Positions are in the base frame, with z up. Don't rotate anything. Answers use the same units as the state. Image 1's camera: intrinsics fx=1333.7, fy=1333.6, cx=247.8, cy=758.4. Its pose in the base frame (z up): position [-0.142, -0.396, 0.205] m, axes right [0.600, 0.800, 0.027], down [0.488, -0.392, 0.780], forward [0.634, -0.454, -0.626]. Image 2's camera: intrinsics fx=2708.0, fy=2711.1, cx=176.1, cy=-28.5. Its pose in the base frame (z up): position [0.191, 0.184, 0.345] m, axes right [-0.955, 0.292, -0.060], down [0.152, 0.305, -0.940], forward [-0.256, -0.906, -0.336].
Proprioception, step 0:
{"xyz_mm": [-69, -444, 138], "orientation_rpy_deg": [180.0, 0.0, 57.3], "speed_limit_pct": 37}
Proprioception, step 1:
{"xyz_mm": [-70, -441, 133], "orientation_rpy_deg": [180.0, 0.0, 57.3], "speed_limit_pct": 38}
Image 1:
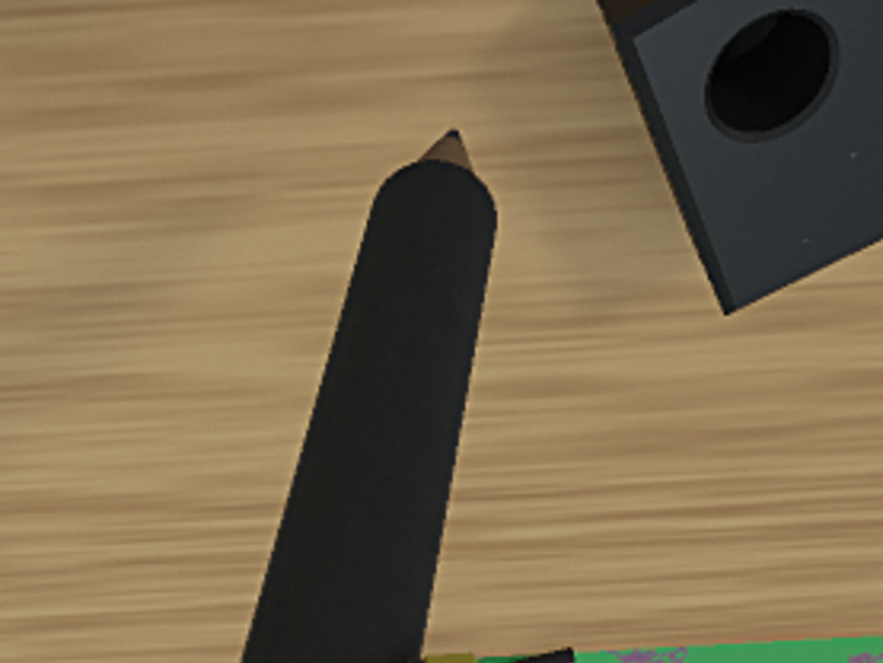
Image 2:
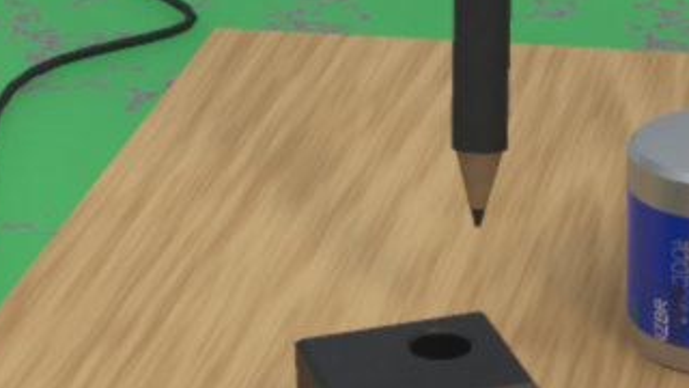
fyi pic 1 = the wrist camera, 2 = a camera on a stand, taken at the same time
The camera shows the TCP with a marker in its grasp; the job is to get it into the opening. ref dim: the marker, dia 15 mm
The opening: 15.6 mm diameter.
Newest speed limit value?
38%
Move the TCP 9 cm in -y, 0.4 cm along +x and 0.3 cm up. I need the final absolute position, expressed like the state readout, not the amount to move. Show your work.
Now at [-70, -441, 133]
Move by [4, -90, 3]
x: -70 + 4 = -66
y: -441 - 90 = -531
z: 133 + 3 = 136
Final answer: [-66, -531, 136]
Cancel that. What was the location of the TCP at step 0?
[-69, -444, 138]
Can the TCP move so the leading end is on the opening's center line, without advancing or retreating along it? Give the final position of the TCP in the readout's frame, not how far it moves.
[-45, -405, 133]
